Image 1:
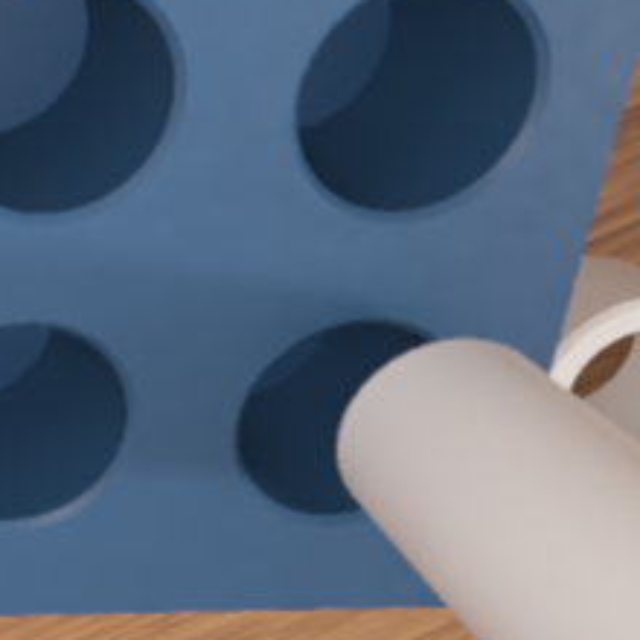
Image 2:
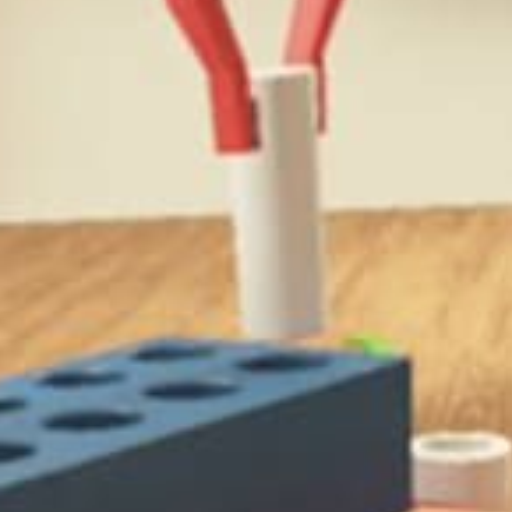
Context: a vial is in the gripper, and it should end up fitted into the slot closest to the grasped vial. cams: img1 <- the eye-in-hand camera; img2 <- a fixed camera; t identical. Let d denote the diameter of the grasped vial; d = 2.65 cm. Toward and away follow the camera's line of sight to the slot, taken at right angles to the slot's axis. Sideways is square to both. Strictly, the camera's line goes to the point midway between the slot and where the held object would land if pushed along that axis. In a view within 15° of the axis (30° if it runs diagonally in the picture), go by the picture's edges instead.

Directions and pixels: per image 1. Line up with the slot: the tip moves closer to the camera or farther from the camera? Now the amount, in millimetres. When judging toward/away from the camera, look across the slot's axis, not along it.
closer, 3 mm
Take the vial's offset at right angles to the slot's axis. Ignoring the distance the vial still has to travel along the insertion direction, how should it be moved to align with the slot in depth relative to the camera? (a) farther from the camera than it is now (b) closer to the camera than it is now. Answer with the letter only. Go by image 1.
b
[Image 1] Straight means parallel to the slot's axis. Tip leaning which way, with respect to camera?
Away from the camera.
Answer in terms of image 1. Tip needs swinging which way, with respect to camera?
Toward the camera.
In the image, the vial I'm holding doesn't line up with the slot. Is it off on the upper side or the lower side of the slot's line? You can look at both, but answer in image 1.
upper
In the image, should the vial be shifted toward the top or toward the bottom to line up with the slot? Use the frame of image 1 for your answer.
Toward the bottom
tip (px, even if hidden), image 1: (440, 431)
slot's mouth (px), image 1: (350, 425)
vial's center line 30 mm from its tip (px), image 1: (586, 568)
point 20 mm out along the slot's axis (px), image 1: (433, 508)
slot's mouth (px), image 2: (282, 362)
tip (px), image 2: (286, 332)
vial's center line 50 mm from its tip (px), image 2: (276, 169)
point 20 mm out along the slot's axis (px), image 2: (281, 297)
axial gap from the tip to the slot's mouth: 8 mm
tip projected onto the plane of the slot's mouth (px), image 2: (286, 357)
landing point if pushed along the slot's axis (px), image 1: (407, 401)
